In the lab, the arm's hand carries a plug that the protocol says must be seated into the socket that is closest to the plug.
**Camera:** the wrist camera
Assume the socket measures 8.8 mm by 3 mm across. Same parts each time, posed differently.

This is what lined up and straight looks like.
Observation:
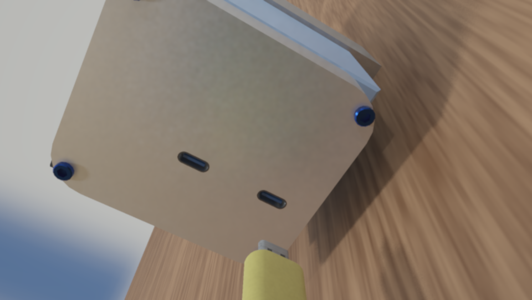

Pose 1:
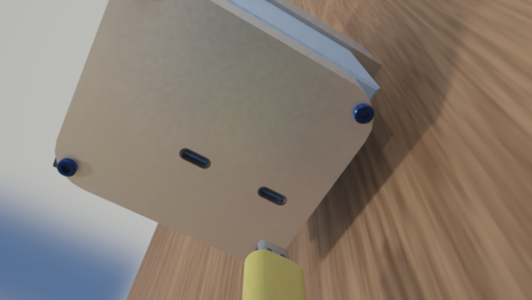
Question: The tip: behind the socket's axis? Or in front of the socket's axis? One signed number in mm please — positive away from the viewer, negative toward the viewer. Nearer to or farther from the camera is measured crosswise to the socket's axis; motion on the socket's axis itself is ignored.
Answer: 0.1

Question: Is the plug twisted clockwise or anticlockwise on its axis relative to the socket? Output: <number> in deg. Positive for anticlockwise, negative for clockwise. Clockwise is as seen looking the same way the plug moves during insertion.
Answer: 0

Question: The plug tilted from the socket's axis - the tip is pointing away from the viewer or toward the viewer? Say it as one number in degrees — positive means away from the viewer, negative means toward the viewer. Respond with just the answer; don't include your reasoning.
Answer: 0

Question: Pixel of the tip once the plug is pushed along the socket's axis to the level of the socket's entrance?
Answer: (272, 196)

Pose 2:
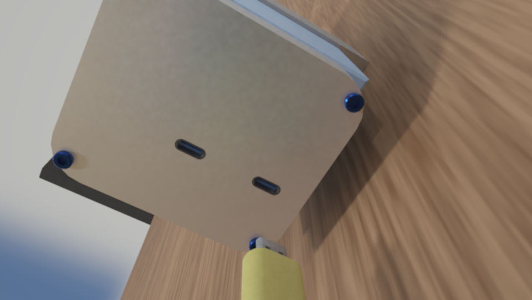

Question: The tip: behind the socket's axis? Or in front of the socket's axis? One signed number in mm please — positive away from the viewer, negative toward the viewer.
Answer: 1.4

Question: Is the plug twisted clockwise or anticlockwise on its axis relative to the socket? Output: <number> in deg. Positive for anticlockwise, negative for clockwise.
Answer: 0

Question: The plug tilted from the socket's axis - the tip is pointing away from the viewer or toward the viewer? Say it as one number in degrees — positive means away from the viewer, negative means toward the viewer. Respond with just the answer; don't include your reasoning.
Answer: -3

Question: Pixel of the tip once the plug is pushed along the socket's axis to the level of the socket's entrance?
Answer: (267, 189)

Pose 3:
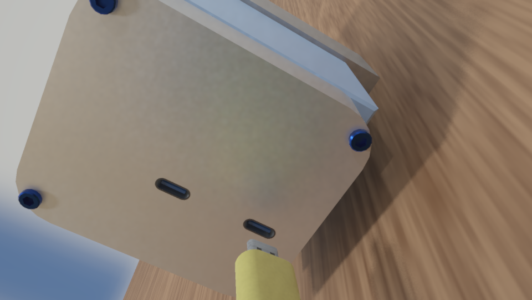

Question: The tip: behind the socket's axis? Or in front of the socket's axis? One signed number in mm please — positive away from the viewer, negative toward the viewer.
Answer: -2.0

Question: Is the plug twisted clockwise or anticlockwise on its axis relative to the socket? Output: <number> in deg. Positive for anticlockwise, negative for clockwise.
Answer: 0

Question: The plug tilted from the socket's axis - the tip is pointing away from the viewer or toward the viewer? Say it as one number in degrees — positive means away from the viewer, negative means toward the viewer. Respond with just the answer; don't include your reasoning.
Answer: -1

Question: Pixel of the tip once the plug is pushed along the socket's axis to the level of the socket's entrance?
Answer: (262, 222)

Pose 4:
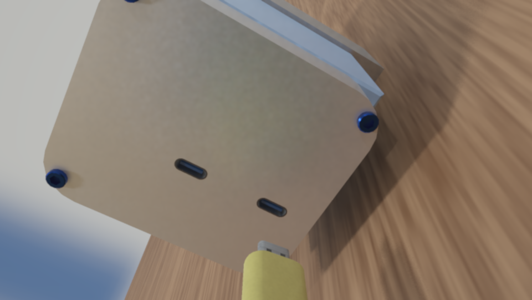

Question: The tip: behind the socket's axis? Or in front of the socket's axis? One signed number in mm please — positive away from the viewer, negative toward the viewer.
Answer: -0.1

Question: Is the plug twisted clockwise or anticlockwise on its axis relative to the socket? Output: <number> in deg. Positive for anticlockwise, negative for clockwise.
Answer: 5

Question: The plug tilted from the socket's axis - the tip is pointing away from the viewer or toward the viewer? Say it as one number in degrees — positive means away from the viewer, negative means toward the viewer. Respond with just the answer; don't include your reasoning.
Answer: 0

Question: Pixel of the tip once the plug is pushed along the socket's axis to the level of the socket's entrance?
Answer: (272, 207)

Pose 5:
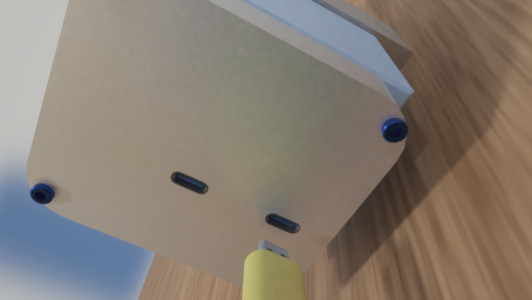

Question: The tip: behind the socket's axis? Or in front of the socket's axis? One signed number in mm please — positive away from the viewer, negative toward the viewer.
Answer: 3.8

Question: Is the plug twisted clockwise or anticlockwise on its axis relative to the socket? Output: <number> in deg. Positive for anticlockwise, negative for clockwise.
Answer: -2

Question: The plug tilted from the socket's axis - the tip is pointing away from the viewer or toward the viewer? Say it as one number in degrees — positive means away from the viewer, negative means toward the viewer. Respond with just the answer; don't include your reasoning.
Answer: 4

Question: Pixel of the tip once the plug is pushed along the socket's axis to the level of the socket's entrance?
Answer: (273, 234)
